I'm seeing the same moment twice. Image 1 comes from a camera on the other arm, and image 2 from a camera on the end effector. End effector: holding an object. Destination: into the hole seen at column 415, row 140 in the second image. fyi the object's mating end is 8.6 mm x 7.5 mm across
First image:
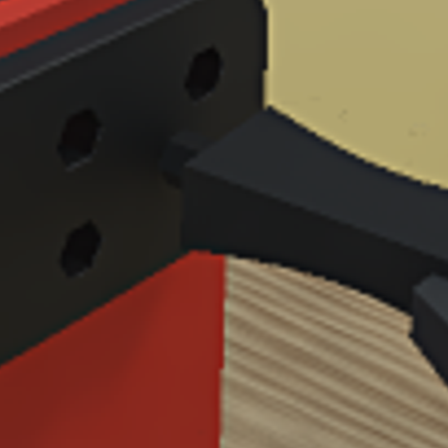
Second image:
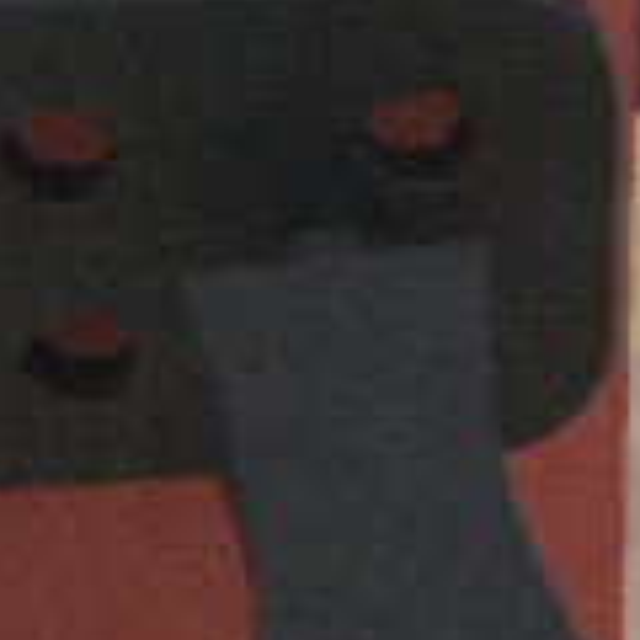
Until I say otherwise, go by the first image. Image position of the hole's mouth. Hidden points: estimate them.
[204, 74]

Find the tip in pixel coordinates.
[174, 156]

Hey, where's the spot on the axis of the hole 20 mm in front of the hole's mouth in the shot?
[313, 116]

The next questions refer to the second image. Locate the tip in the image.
[325, 268]

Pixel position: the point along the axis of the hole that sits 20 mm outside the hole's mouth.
[428, 282]

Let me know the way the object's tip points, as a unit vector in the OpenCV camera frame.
[-0.22, -0.44, 0.87]

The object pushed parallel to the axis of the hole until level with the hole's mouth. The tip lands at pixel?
[325, 265]

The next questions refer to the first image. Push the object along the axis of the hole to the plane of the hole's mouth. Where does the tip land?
[171, 154]

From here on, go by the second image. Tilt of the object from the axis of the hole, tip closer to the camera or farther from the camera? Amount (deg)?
closer, 1°

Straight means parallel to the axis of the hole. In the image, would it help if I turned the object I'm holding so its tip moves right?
Yes

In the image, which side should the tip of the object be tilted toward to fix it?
Right

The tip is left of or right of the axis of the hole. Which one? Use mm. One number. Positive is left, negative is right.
7.3

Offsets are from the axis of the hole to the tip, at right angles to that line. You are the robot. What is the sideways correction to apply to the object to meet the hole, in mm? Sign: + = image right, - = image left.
+7.3 mm

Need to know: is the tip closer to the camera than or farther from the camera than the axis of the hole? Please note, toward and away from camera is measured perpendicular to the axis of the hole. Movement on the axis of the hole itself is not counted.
farther

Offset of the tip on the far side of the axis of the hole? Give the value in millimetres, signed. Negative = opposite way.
10.5

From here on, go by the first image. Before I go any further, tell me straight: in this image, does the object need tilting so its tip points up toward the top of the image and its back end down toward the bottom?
Yes

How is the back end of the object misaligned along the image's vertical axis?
Tilted up

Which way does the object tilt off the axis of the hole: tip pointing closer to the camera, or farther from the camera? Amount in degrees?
closer, 5°

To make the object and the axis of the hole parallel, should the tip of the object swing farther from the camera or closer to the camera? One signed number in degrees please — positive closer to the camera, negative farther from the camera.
-5
